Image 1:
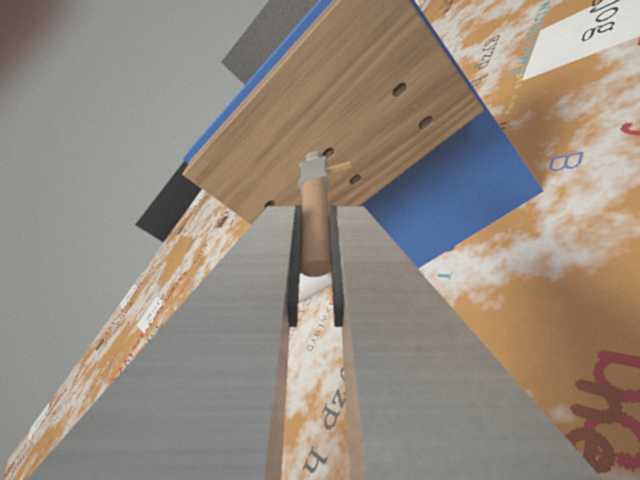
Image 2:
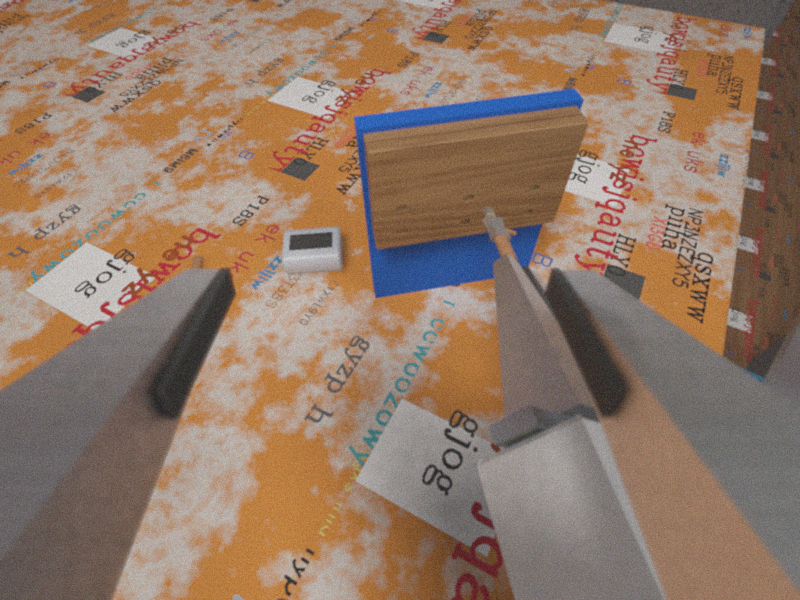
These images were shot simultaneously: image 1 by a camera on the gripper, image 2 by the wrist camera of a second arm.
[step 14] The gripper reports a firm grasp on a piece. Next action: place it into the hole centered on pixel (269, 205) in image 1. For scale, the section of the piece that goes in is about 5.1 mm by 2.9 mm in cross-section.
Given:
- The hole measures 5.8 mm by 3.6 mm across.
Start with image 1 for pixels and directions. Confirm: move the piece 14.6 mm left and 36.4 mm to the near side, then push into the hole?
Not yet. That move goes the wrong way. Twist the piece 28.8° counterclockwise, as seen from its back end. Shift the piece 14.6 mm left and 36.4 mm to the far side. Then push it straight in.
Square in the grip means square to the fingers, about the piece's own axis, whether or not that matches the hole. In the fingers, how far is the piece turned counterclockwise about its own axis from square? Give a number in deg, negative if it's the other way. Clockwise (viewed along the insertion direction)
15.7
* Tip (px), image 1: (313, 154)
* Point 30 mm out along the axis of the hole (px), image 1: (261, 249)
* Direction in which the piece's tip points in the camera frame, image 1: [-0.03, -0.62, 0.78]
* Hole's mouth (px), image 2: (401, 208)
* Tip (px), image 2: (487, 208)
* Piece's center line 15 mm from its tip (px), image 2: (497, 230)
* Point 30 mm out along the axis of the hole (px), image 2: (413, 250)
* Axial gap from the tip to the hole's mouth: 19.9 mm
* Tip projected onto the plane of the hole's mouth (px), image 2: (475, 181)
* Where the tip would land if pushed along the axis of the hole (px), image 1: (314, 132)
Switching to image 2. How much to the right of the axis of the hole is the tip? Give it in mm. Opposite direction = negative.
39.2
